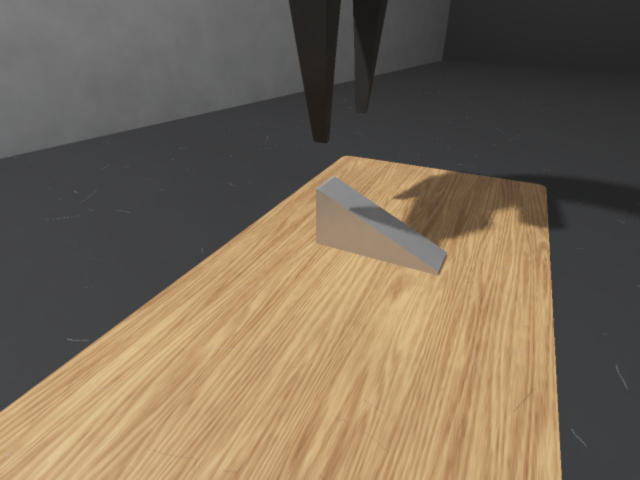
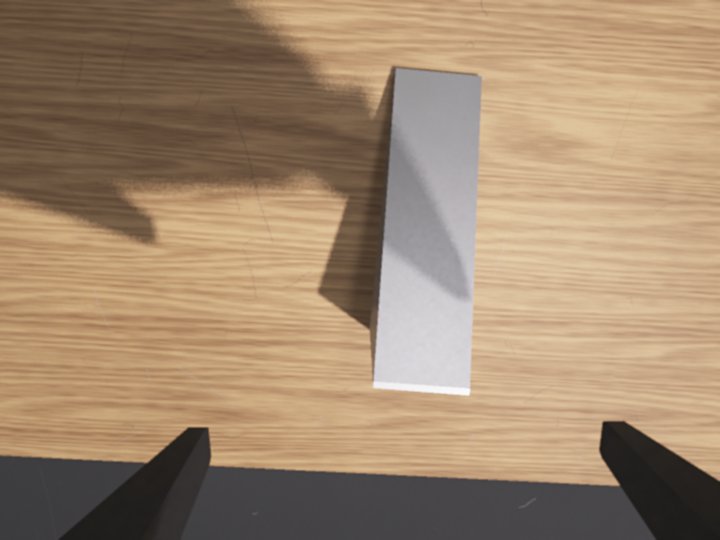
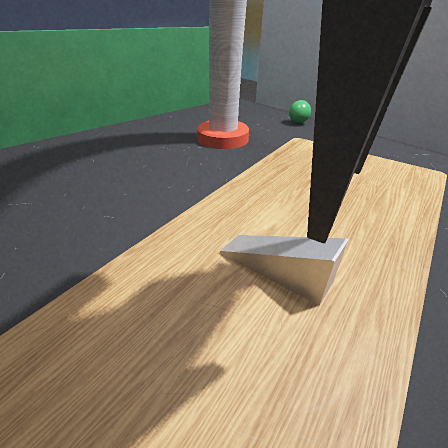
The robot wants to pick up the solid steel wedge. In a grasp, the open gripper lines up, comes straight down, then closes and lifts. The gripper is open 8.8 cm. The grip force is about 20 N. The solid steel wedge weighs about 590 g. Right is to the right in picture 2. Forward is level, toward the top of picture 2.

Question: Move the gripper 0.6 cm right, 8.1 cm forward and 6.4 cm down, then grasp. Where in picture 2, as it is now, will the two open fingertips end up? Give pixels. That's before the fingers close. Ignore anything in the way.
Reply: (268, 83) and (558, 79)

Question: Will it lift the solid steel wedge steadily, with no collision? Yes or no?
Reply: No
